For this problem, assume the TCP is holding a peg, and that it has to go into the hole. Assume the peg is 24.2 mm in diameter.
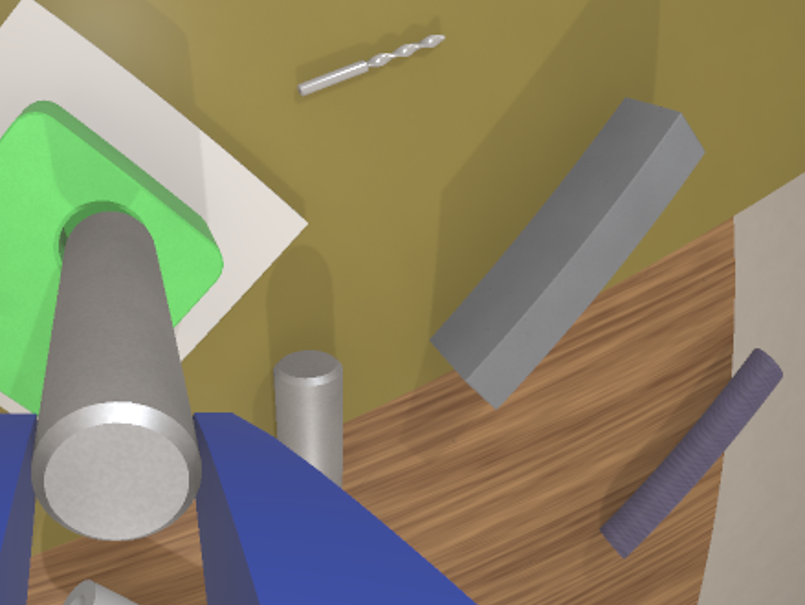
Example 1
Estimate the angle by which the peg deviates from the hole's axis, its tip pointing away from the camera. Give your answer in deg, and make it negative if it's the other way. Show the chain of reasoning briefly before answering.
If it were straight, the peg would be seen about 18° from end-on
It's seen about 18° from end-on
Its tail end leans 18 - 18 = 0°
Answer: 0
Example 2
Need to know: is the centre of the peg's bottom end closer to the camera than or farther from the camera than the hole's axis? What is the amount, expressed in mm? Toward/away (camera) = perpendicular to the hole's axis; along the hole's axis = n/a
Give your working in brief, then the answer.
Tip at [110, 253], hole at [102, 248]
Gap along the axis ≈ 9.6 mm
Pushed straight in, it lands at [109, 242]
Its miss has a component of 5.3 px closer to the camera
Scale that way ≈ 3.42 px/mm
Offset = 5.3 / 3.42 = 1.5 mm
Answer: closer, 1.5 mm
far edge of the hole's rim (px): [103, 289]
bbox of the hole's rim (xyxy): [58, 205, 146, 289]
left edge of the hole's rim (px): [58, 248]
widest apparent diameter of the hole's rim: 88 px
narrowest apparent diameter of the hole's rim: 83 px
